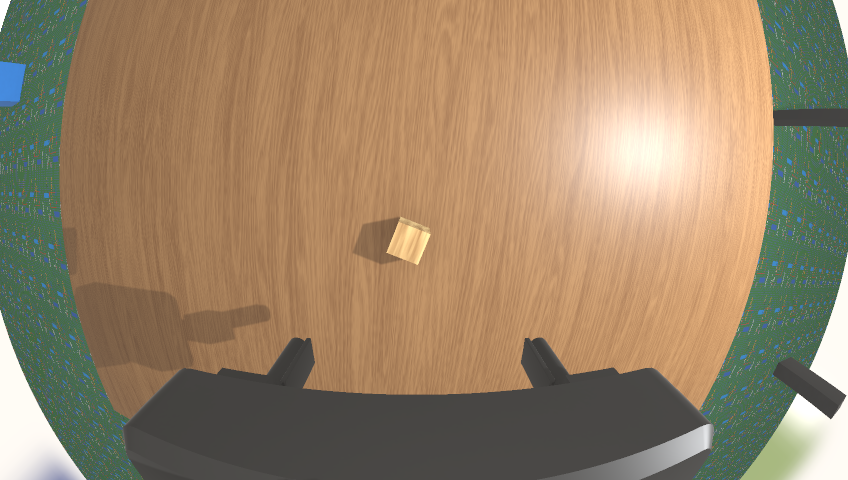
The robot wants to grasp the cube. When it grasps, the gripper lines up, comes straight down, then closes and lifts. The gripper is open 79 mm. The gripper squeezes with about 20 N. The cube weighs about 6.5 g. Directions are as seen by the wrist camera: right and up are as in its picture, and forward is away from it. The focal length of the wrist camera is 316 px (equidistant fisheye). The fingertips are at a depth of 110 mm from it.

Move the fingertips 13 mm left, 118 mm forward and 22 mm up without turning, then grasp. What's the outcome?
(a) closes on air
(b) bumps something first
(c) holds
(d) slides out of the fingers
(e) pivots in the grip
a

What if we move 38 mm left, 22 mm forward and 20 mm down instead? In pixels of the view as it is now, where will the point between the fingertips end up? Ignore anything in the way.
(336, 375)

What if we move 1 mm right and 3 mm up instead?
(421, 347)
